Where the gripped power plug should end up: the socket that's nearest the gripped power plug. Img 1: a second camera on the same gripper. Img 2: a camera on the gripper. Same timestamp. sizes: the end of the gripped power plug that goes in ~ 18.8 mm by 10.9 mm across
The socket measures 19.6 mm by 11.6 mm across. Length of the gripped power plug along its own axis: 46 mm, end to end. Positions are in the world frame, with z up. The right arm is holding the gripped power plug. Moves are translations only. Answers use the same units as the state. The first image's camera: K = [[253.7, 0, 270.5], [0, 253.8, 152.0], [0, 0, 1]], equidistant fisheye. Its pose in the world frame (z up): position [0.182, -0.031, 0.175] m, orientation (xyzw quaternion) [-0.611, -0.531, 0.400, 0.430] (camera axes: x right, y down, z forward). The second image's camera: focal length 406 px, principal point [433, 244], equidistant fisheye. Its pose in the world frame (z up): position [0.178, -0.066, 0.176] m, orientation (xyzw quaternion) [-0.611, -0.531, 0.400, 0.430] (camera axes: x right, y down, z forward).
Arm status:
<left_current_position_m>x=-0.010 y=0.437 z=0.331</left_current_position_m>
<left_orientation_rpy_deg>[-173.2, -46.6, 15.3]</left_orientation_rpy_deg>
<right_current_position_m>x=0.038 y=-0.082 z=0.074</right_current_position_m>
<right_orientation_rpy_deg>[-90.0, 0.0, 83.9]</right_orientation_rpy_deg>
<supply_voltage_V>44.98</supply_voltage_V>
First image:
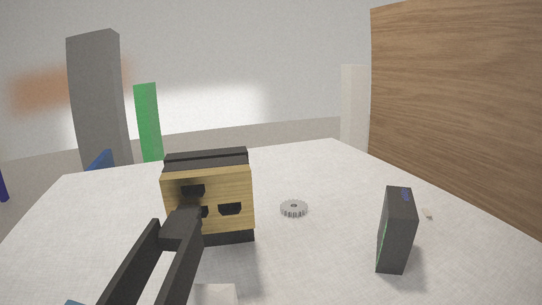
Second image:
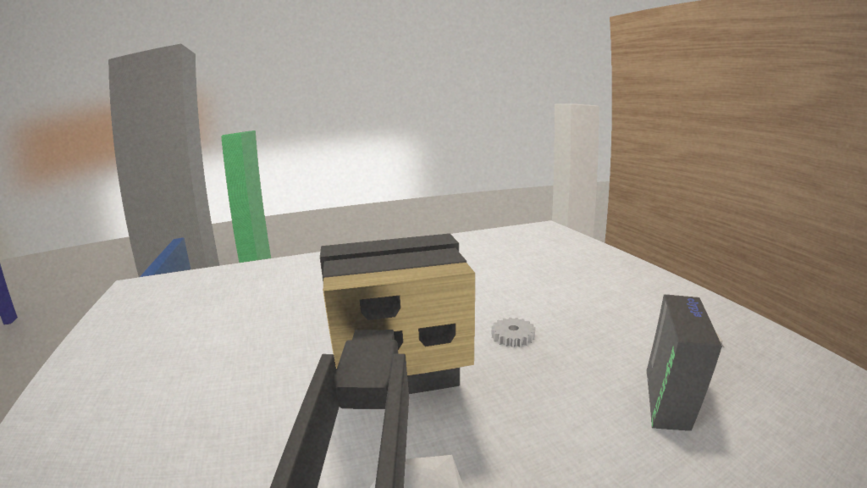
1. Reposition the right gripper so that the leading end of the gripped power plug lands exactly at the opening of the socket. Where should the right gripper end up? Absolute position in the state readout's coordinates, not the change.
x=0.034 y=-0.078 z=0.069
